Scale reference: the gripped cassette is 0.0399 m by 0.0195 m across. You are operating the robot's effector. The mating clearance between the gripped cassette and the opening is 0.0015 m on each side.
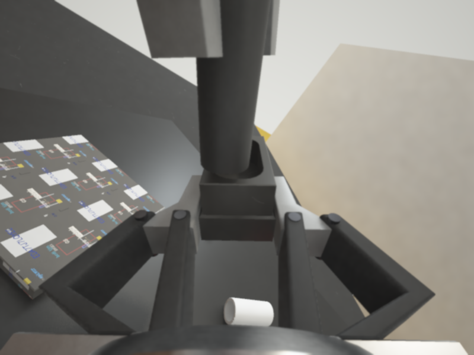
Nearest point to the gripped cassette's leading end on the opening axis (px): (238, 142)

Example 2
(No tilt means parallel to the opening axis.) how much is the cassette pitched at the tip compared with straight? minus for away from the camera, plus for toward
-5°
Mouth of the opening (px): (238, 154)
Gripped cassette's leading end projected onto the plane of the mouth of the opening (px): (225, 160)
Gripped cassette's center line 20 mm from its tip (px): (227, 102)
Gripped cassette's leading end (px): (225, 147)
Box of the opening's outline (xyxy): [212, 137, 263, 179]
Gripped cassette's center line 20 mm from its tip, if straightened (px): (224, 101)

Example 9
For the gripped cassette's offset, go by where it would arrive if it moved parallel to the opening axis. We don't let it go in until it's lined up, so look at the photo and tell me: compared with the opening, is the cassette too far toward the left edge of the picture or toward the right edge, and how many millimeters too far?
Toward the left edge, 6.1 mm

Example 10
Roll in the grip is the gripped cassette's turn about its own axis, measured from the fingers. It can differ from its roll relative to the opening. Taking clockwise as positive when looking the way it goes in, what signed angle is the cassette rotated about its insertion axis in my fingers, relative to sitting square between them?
-27°

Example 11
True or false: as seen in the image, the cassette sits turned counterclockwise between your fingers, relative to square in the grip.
True

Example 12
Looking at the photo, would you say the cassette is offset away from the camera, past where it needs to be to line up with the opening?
No

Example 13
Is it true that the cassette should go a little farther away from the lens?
Yes
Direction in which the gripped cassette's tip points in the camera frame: [-0.07, 0.78, 0.62]

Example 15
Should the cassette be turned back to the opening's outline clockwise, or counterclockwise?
clockwise

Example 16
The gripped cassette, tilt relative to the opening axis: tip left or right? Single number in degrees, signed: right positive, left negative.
-3

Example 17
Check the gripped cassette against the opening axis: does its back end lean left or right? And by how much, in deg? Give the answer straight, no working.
3° right
